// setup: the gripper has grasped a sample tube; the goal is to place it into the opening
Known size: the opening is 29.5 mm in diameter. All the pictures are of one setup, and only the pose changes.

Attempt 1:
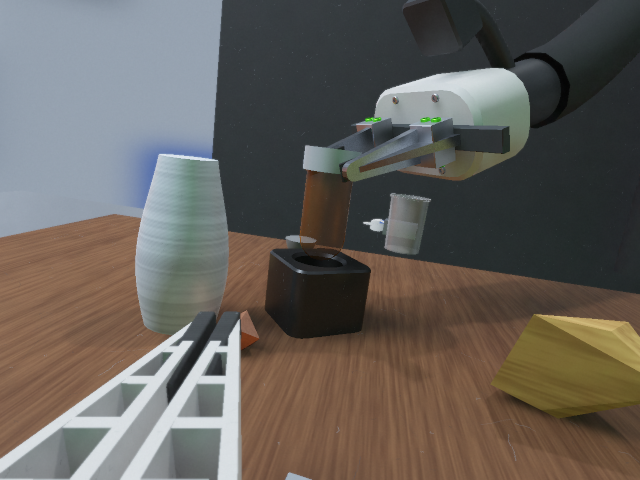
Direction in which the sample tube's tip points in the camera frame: [-0.12, 0.97, 0.21]

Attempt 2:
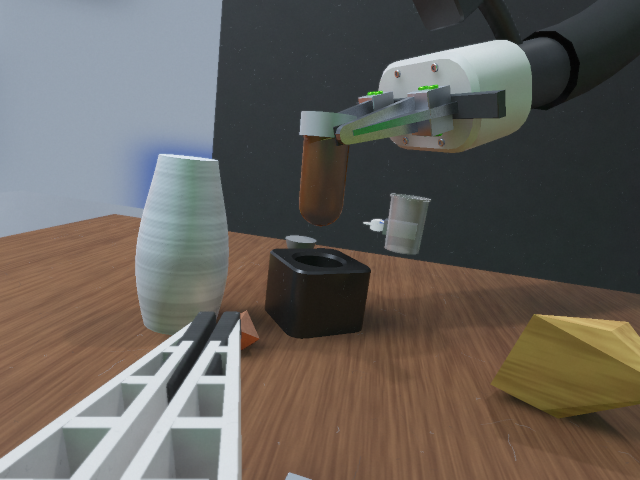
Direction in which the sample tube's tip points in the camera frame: [-0.09, 0.97, 0.23]

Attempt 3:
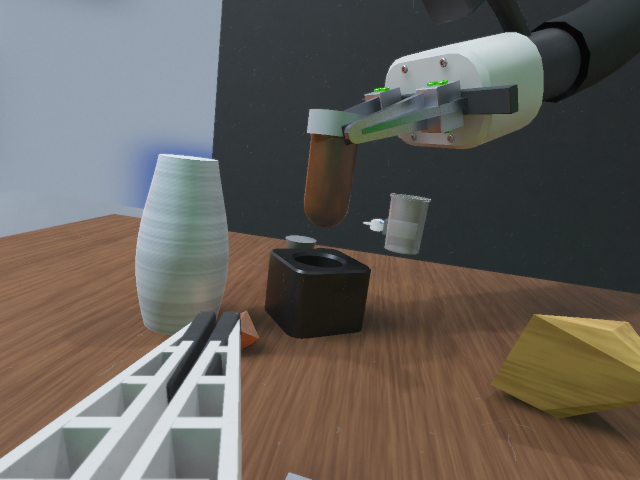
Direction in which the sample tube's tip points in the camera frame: [-0.12, 0.97, 0.21]

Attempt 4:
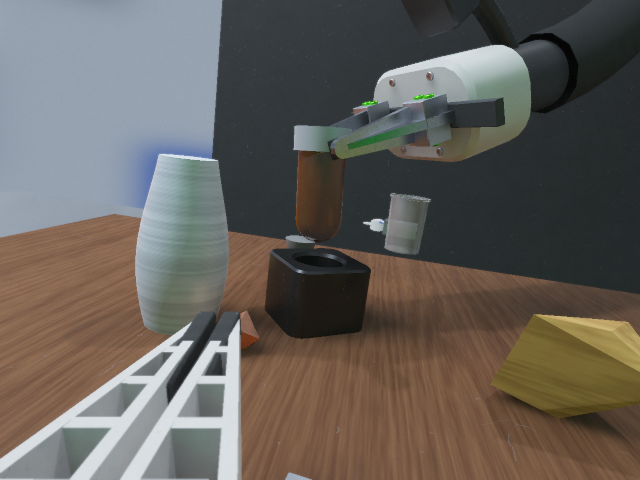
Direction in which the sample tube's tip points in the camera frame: [-0.05, 0.97, 0.22]

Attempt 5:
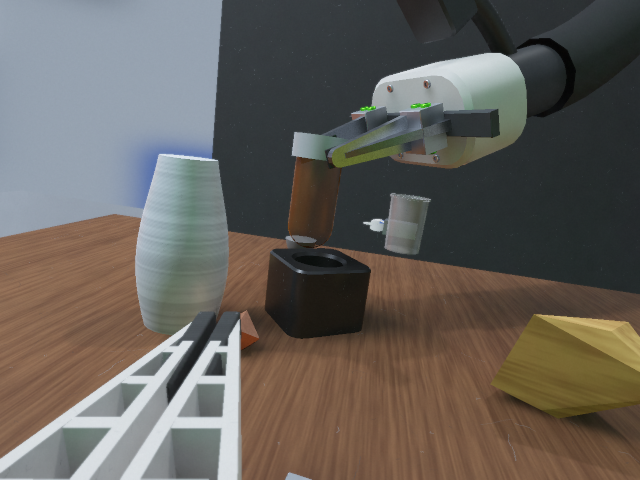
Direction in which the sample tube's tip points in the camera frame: [-0.14, 0.97, 0.21]

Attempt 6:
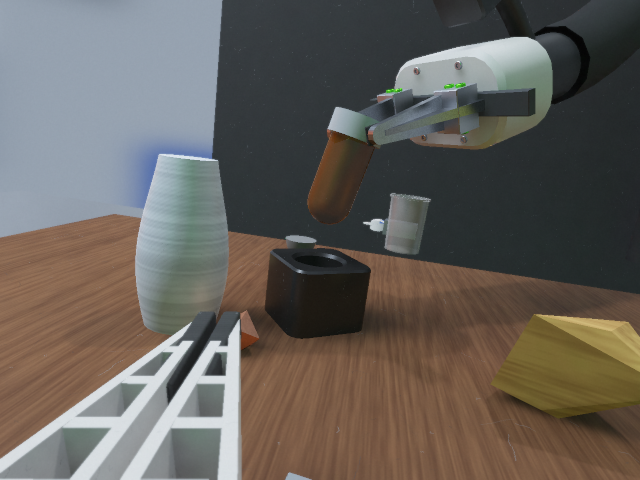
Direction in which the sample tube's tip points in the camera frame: [-0.35, 0.92, 0.20]
